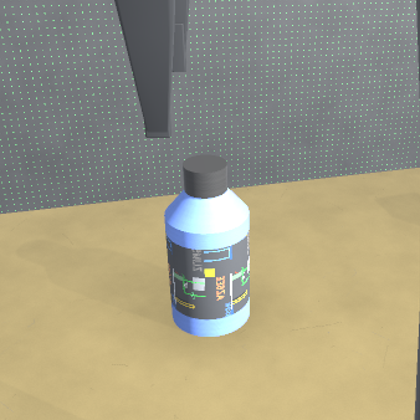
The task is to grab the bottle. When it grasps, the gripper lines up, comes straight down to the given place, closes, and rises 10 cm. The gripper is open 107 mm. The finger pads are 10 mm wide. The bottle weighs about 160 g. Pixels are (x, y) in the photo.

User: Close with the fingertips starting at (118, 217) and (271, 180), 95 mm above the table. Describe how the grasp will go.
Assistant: It's held firmly, and lifts cleanly.
